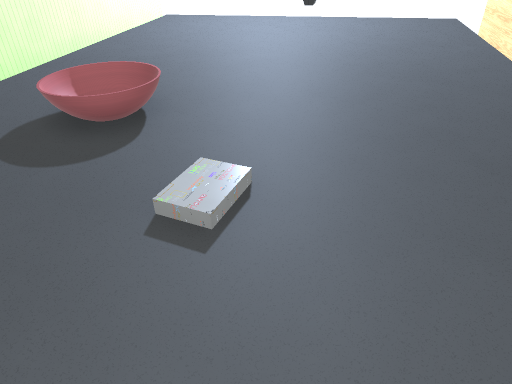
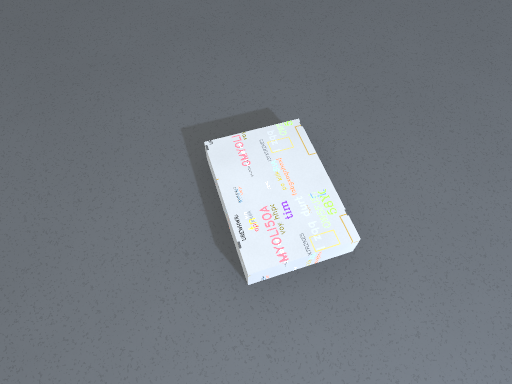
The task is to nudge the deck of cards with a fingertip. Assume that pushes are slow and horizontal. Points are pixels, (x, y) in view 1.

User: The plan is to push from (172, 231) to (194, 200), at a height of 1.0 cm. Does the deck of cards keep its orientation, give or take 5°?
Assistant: Yes
